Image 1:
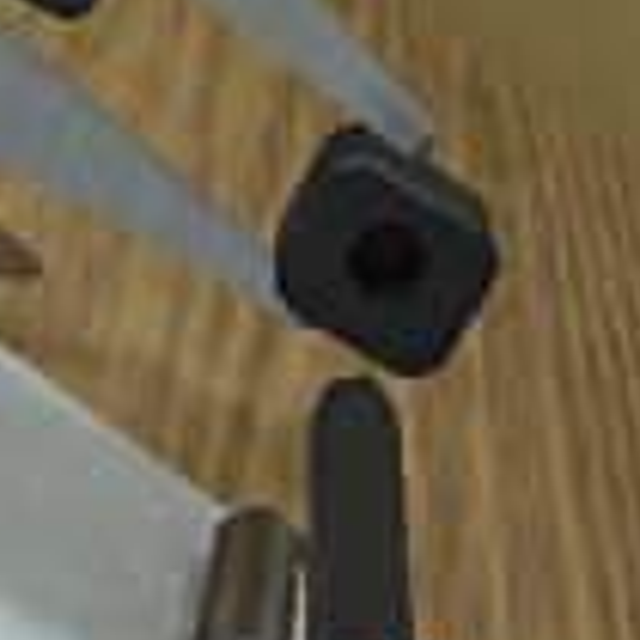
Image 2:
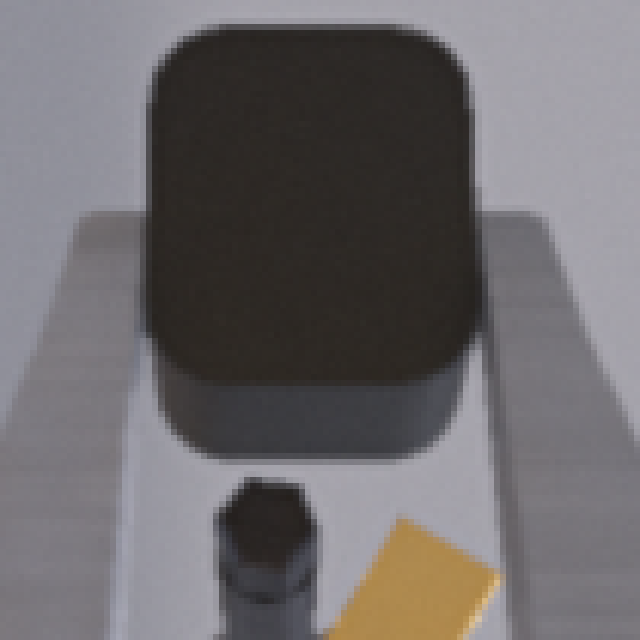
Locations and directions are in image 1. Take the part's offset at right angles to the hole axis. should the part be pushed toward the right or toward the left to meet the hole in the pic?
toward the right
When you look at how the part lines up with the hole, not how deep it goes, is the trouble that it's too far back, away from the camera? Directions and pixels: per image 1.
Yes
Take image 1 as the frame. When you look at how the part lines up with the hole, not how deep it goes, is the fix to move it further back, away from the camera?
No
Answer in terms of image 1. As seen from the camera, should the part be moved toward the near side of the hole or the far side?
near
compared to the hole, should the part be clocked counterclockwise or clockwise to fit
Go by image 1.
clockwise
